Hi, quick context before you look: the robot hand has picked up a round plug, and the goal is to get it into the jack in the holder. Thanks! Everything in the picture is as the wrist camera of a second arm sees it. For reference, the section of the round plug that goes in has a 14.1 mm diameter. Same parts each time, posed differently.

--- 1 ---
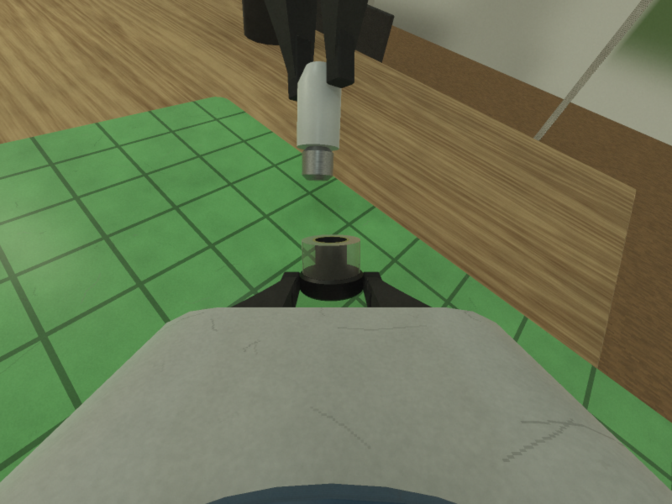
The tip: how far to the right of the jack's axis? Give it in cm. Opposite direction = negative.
-0.6
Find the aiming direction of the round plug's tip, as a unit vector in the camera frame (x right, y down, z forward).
[-0.04, 0.98, 0.18]
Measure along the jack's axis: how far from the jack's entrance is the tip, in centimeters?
2.7 cm

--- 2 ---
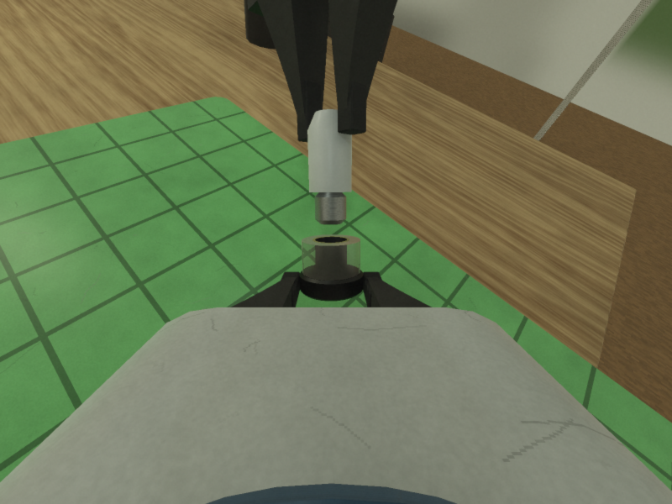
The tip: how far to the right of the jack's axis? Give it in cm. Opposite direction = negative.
0.0
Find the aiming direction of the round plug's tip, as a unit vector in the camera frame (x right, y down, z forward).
[0.01, 0.98, 0.22]
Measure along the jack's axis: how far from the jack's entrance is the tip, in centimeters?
0.8 cm

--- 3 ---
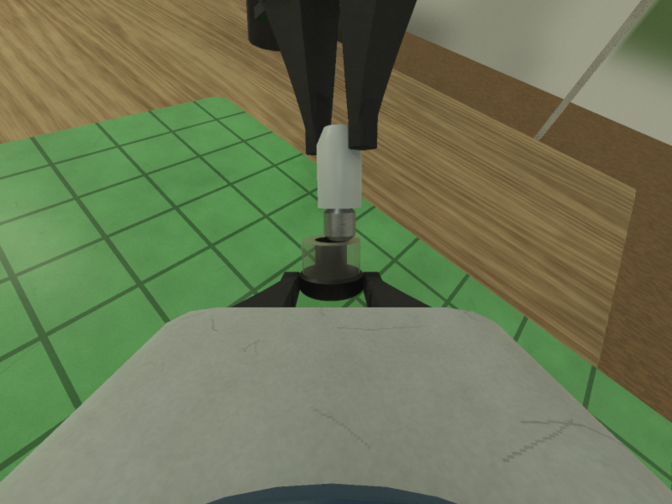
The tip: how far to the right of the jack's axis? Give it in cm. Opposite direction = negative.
0.4
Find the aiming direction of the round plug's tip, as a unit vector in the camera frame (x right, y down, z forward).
[0.02, 0.98, 0.21]
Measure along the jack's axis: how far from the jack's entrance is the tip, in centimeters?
0.1 cm

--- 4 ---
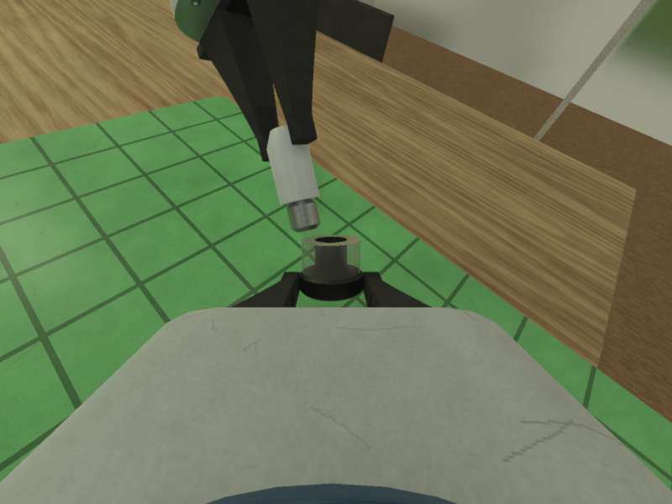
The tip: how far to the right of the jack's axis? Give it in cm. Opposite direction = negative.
-1.1
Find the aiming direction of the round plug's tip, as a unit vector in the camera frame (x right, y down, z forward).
[0.22, 0.97, 0.14]
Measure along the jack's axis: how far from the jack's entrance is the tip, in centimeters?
0.4 cm

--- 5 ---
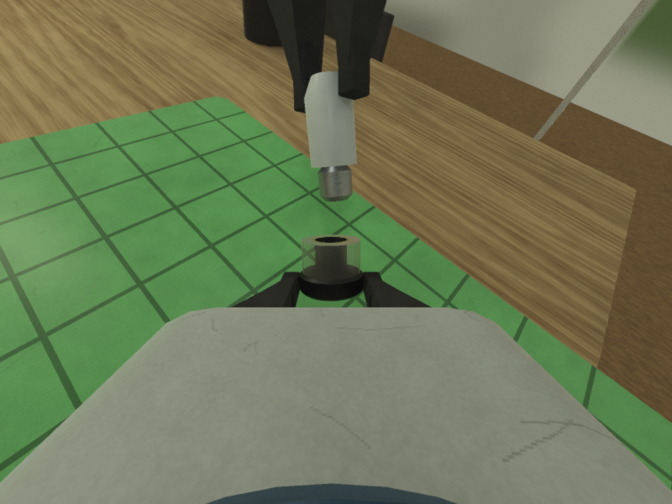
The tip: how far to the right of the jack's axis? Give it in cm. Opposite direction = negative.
0.3
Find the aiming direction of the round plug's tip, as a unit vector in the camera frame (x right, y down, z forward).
[0.08, 0.95, 0.31]
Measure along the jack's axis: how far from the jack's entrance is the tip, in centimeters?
1.8 cm

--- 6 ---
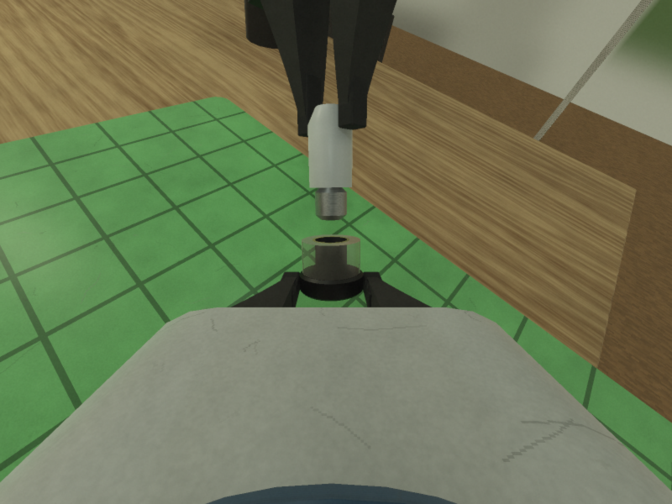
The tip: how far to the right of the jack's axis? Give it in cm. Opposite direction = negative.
0.0
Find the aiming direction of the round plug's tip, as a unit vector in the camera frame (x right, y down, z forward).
[0.01, 0.98, 0.22]
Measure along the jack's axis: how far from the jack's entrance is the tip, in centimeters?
0.9 cm

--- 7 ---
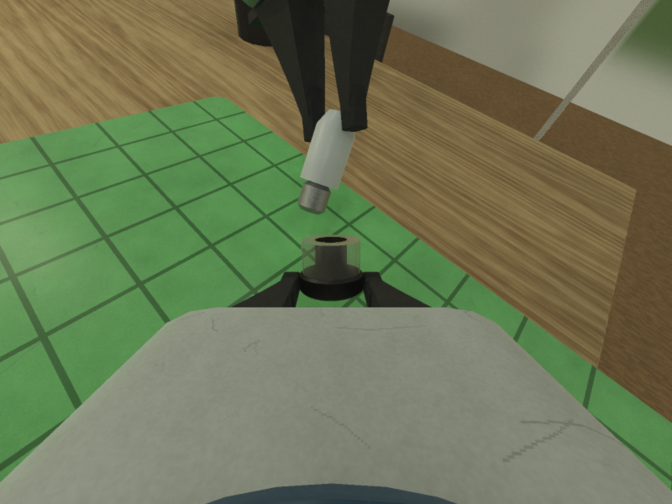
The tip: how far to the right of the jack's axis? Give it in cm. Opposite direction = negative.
-1.0
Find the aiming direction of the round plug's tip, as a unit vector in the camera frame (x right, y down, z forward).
[-0.33, 0.92, 0.20]
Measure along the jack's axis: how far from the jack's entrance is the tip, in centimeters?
1.2 cm

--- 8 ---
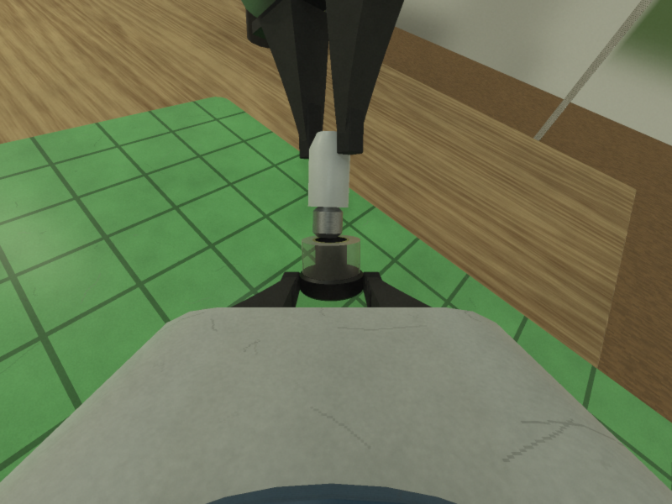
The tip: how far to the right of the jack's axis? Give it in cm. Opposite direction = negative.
-0.2
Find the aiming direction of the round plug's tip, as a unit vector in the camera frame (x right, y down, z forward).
[-0.03, 0.99, 0.14]
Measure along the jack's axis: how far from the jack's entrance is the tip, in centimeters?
0.1 cm
